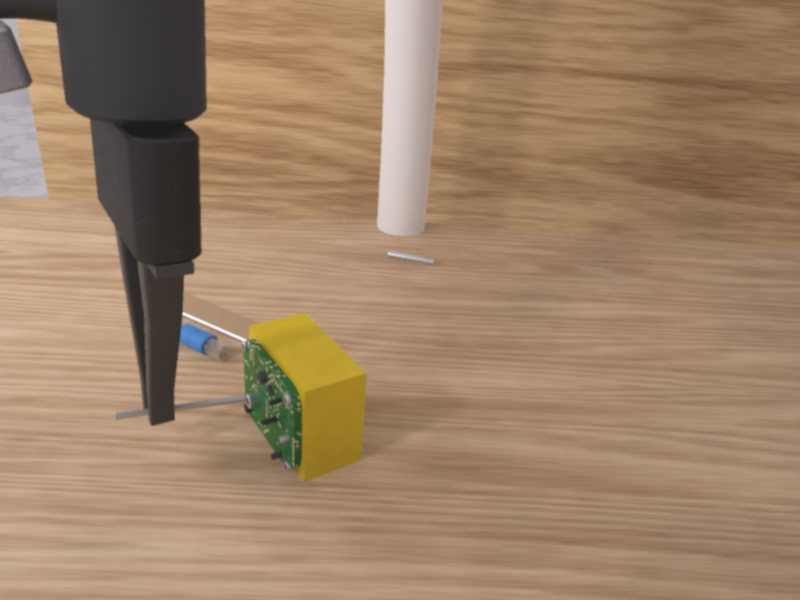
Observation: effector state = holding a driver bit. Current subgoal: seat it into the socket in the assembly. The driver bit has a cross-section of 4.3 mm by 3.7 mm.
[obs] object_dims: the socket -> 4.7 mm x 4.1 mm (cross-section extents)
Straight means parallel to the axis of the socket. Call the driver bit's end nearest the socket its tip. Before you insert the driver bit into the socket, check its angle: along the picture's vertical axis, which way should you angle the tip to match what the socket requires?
Up

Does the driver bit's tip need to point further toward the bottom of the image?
No

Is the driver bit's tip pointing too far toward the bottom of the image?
Yes

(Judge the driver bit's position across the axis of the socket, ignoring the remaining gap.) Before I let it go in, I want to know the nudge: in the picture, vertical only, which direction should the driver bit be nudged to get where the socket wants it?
Down

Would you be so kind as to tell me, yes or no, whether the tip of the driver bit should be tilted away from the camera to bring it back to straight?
Yes
